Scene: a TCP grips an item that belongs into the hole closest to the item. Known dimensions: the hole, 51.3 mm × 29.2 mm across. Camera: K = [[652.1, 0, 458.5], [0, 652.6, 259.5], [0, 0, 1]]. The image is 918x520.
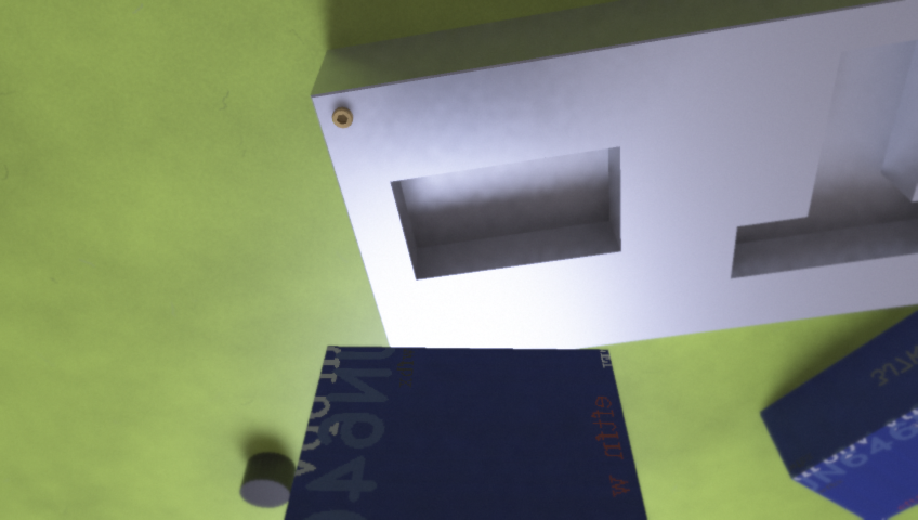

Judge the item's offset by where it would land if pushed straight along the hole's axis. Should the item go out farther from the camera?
No
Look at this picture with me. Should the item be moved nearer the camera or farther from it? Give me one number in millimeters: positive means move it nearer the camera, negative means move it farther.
+10.7 mm
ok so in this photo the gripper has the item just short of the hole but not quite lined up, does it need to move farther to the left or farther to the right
farther to the right
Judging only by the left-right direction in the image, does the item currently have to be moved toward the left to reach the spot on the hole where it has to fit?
No
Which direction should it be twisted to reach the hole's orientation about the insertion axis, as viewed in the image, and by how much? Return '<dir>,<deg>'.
counterclockwise,9.0
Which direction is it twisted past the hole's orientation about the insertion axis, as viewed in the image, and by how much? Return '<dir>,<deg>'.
clockwise,9.0
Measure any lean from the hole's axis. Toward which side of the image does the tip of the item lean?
Right
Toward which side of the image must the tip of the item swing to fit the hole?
Left
